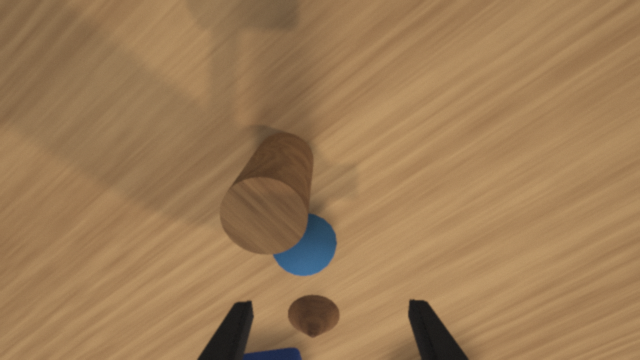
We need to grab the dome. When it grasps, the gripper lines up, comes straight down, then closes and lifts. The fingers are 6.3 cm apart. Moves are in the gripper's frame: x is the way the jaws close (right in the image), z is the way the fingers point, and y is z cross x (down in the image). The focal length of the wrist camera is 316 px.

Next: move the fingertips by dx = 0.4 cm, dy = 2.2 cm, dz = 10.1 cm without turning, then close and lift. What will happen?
A finger hits the dome on the way in.

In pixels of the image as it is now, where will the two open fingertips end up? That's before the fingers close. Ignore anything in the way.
(290, 227) and (377, 226)

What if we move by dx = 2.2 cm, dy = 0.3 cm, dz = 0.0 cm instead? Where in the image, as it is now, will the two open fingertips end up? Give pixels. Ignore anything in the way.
(307, 313) and (462, 311)

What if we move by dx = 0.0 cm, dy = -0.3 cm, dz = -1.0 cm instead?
(246, 322) and (415, 320)
